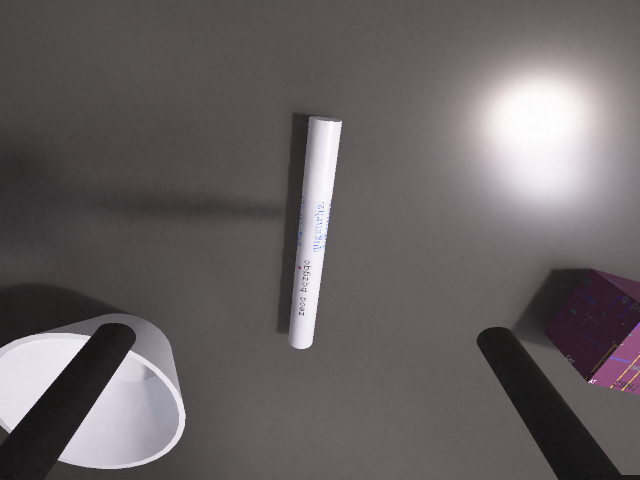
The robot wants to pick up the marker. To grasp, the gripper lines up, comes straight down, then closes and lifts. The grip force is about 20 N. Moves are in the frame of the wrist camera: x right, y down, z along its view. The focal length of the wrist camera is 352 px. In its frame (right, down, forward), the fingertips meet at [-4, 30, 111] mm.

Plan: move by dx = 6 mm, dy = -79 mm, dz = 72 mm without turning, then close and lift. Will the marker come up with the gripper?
Yes

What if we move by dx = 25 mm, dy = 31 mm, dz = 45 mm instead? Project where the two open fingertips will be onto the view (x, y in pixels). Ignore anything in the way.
[247, 377] and [486, 379]

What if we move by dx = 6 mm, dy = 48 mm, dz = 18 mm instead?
[180, 451] and [470, 451]

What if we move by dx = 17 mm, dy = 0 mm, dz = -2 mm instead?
[189, 335] and [532, 338]

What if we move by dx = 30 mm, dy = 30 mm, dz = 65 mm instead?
[265, 359] and [477, 361]

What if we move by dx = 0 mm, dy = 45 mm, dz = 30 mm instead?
[176, 426] and [442, 427]

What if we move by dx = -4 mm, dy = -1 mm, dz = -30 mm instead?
[52, 362] and [514, 366]

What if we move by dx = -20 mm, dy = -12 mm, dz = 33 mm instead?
[131, 281] and [392, 284]

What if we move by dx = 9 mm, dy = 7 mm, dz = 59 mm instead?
[220, 316] and [440, 318]
